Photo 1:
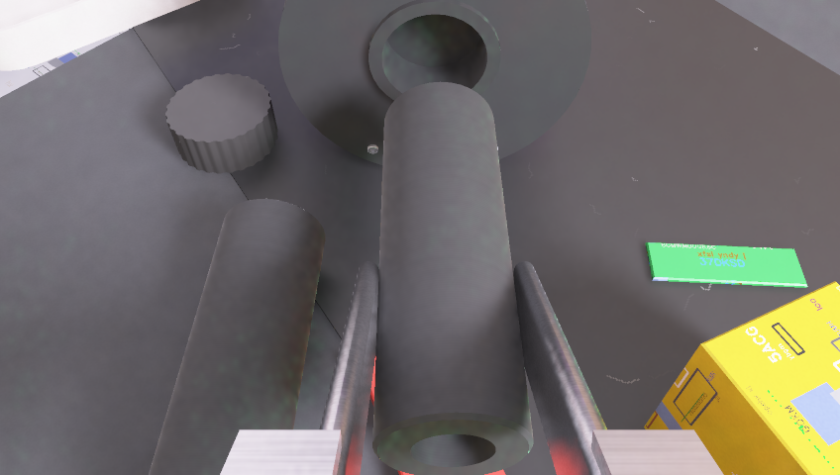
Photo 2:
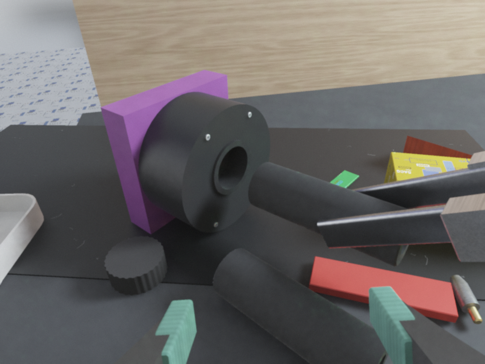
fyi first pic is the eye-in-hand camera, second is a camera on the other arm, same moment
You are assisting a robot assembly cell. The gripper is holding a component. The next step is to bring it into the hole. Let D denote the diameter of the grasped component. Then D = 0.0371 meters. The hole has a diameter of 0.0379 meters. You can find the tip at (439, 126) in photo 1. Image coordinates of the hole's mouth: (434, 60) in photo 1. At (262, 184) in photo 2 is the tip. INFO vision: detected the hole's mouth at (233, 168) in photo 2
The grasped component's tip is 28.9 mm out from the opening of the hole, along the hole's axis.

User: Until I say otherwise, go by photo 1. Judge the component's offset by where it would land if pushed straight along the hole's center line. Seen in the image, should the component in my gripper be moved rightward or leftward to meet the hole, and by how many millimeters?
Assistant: Leftward, 1.0 mm
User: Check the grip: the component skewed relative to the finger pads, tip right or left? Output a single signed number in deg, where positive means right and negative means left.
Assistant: -1
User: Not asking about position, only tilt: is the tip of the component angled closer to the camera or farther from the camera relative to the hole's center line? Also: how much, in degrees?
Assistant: farther, 1°
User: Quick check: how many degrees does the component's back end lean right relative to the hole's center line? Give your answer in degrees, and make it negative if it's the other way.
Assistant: 1
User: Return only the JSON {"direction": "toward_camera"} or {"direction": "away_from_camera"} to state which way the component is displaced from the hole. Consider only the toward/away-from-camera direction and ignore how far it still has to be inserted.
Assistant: {"direction": "away_from_camera"}
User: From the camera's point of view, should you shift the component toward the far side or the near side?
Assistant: The near side
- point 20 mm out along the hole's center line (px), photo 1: (435, 97)
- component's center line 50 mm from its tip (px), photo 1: (443, 241)
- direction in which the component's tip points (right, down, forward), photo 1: [-0.01, -0.77, 0.63]
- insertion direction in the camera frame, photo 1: [0.00, -0.79, 0.62]
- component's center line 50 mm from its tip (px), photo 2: (318, 205)
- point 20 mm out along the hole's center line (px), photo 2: (252, 175)
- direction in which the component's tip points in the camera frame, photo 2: [-0.78, -0.31, 0.54]
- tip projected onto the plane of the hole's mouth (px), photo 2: (234, 172)
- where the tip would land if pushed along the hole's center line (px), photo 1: (437, 72)
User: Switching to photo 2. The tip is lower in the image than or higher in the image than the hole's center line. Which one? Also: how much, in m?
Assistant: lower, 0.0032 m
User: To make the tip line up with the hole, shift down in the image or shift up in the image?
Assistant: up
